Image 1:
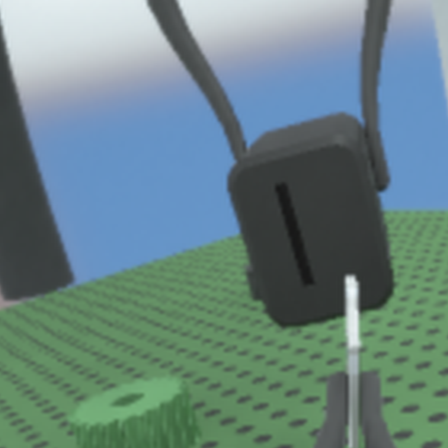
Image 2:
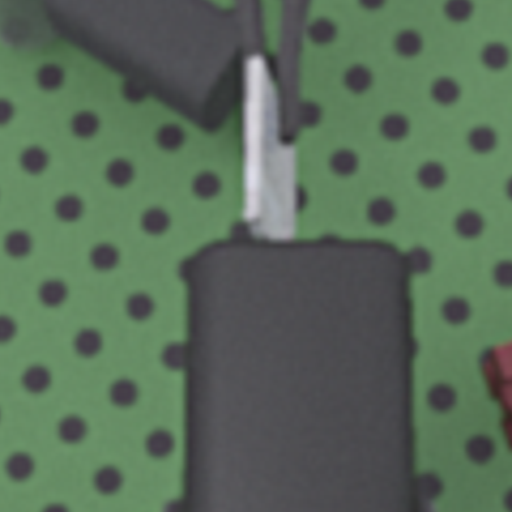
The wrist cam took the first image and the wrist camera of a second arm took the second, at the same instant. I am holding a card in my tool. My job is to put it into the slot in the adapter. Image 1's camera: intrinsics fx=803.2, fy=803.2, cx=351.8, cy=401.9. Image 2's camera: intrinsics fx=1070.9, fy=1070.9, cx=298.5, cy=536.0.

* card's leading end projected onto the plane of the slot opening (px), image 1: (352, 305)
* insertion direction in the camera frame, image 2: [0.00, 0.99, -0.15]
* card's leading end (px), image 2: (270, 254)
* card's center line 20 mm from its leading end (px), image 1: (353, 369)
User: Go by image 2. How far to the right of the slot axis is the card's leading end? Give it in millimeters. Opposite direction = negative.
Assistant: -9
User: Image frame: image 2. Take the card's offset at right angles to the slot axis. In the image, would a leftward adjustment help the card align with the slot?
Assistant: No
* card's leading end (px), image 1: (351, 325)
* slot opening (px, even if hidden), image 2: (323, 286)
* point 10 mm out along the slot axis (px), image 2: (322, 226)
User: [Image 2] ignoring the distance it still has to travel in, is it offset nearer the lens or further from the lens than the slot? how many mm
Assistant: further from the lens, 20 mm
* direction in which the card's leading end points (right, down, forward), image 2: [0.00, 0.96, -0.28]
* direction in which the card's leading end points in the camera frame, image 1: [-0.02, -0.54, 0.84]
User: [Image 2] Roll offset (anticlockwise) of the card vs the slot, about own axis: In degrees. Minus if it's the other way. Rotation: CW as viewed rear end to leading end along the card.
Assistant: -14
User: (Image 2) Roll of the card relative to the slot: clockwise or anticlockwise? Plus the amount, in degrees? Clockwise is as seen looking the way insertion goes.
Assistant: 14 degrees clockwise
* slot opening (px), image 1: (295, 235)
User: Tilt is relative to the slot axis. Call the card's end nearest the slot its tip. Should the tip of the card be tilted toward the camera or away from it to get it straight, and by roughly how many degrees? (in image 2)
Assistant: Away from the camera, 8°
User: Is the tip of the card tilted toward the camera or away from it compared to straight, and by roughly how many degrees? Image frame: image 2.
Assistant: Toward the camera, 8°
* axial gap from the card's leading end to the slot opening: 14 mm
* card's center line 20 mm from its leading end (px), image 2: (272, 157)
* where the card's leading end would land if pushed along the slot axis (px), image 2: (270, 329)
